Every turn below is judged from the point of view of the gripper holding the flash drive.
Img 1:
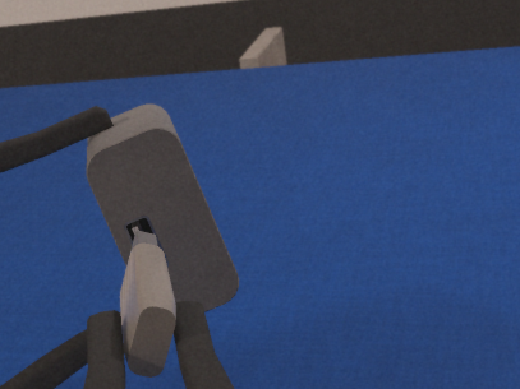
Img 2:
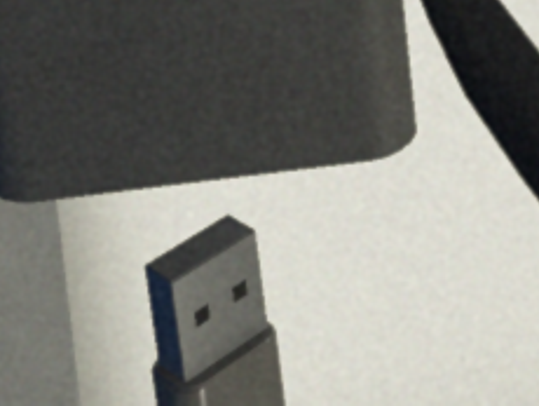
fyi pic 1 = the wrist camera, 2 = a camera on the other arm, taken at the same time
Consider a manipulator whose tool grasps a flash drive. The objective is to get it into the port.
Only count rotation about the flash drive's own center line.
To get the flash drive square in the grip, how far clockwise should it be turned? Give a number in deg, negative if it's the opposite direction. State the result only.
-22
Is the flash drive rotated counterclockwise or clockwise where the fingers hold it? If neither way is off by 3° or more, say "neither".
Clockwise
